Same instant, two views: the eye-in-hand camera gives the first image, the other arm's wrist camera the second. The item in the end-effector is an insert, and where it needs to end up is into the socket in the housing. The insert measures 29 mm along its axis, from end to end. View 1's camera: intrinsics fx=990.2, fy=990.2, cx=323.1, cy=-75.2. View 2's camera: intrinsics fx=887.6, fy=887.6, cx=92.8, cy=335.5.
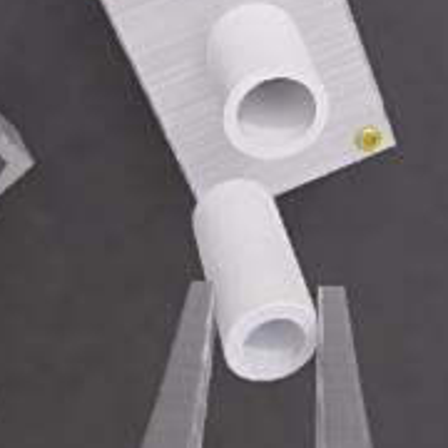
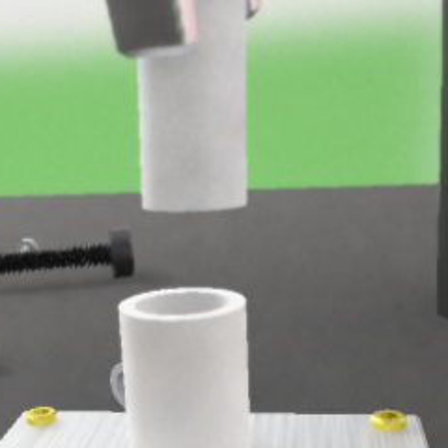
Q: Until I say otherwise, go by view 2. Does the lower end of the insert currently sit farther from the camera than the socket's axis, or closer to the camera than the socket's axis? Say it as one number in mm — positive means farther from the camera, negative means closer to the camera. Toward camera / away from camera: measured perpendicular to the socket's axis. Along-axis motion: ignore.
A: -12.8
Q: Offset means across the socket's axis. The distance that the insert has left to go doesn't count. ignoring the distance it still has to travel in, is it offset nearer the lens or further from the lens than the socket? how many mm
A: nearer the lens, 12.8 mm
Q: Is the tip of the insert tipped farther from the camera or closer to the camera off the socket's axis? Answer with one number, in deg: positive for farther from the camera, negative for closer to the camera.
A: -2
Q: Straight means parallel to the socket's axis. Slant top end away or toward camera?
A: toward
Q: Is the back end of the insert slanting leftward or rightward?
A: It slants rightward.
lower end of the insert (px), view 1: (234, 214)
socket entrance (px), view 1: (276, 113)
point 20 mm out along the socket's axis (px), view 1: (299, 178)
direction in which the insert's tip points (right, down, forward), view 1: [-0.27, -0.36, 0.89]
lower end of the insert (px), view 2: (194, 205)
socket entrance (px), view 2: (181, 303)
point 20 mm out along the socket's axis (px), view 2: (174, 170)
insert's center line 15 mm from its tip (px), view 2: (191, 89)
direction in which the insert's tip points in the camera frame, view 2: [0.05, 0.97, 0.24]
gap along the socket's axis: 16.5 mm
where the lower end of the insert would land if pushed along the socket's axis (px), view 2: (199, 324)
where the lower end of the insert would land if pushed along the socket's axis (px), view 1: (220, 157)
